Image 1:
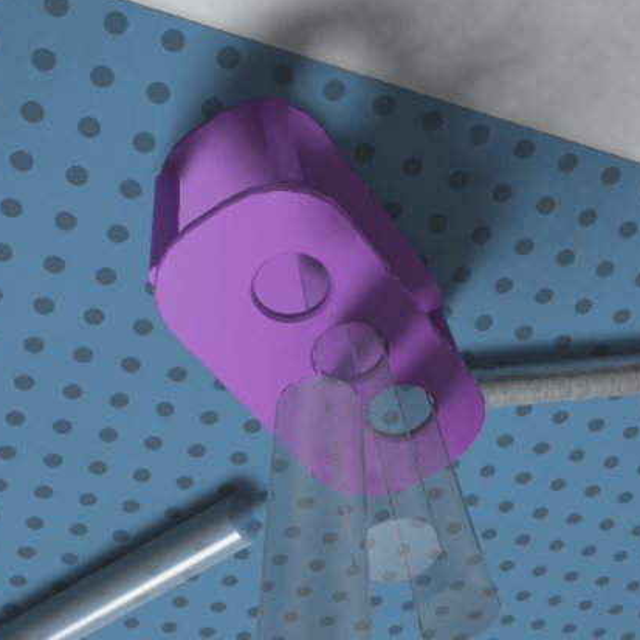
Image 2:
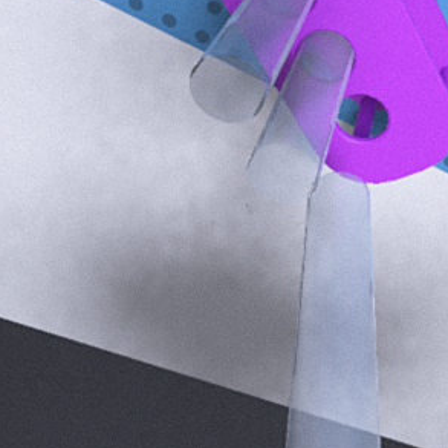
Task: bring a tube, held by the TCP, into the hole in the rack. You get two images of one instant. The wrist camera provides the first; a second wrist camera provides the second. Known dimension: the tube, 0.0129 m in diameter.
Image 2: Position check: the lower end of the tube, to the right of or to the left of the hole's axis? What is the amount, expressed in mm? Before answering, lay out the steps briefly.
Leading end at [339, 194], hole at [361, 119]
Gap along the axis ≈ 30.9 mm
Pushed straight in, it lands at [357, 116]
Its miss has a component of 4.5 px to the left
Scale that way ≈ 4.06 px/mm
Offset = 4.5 / 4.06 = 1.1 mm
Final answer: Left, 1.1 mm
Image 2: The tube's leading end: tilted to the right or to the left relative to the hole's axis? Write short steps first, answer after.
Leading end at [339, 194]
50 mm back along its center line: [333, 420]
If it were straight, that would be at [287, 412]
The difference has a component of 46.8 px to the right
At about 7.06 px/mm, that's 46.8 / 7.06 = 6.6 mm
Its back end leans asin(6.6 / 50) = 8° that way, so its leading end points to the left
Final answer: Left
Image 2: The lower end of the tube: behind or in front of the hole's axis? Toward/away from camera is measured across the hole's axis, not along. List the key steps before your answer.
Image 2: leading end at [339, 194], hole at [361, 119]
Image 1: leading end at [319, 406], hole at [292, 288]
Let g be the gap along the axis, d the offset away from image 2's camera, and s the offset to the right in image 2
s ≈ -1.1 mm
In image 2 it looks 15.9 mm out along the axis: 0.53 g + 0.85 d + 0.01 s = 15.9
In image 1 it looks 17.7 mm out along the axis: 0.55 g - 0.82 d - 0.16 s = 17.7
Solving: g = 31.0 mm, d = -0.6 mm
Final answer: In front
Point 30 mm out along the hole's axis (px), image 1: [311, 399]
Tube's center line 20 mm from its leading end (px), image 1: [317, 507]
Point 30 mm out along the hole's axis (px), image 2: [344, 195]
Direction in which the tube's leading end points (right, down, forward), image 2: [0.00, -0.52, 0.85]
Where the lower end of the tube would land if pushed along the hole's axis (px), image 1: [298, 291]
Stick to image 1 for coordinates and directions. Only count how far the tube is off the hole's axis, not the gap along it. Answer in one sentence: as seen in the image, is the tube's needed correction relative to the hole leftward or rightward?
Its needed correction is leftward.
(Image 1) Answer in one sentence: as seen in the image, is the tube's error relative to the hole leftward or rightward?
Its error is rightward.
